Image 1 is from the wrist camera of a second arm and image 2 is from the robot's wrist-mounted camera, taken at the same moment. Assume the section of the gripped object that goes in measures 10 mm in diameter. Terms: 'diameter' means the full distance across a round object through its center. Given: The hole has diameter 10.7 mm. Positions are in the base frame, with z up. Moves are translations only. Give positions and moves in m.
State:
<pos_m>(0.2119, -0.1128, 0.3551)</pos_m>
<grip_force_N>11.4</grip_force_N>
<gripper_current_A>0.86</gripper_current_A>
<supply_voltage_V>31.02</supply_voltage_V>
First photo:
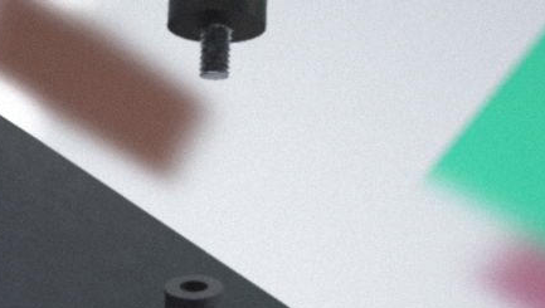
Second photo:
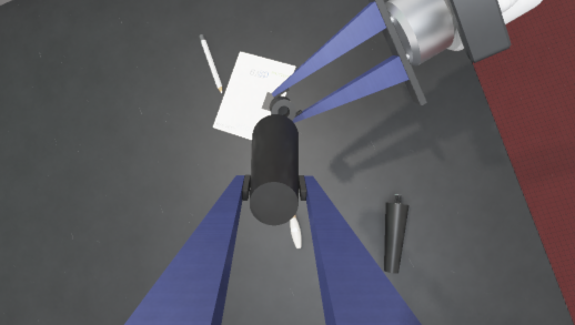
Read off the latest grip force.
11.4 N
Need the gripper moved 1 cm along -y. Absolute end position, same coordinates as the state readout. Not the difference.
(0.2119, -0.1228, 0.3551)
